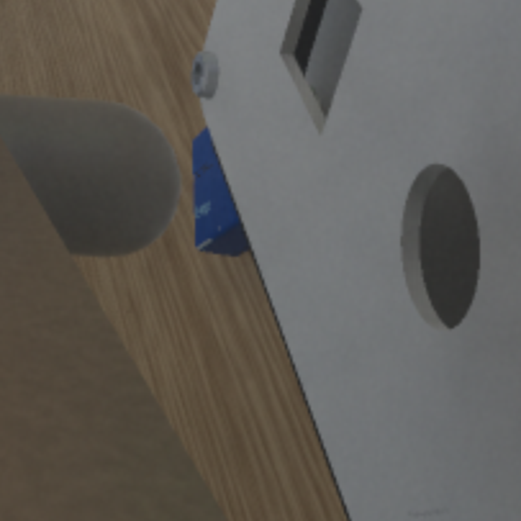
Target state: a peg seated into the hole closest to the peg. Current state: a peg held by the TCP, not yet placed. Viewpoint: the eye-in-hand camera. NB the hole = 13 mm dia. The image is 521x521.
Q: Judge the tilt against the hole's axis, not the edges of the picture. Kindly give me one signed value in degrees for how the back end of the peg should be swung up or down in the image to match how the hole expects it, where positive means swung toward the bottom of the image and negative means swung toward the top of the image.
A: -5°
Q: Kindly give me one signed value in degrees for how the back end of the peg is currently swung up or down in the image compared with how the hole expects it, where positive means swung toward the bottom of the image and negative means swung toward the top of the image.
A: +5°
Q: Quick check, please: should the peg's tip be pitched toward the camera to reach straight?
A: No
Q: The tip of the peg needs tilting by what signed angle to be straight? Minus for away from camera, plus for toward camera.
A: -3°
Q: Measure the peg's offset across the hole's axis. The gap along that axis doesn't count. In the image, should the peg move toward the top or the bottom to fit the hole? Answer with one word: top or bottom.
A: bottom
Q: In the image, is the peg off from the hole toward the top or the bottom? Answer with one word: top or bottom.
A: top
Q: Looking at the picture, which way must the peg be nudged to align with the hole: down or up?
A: Down
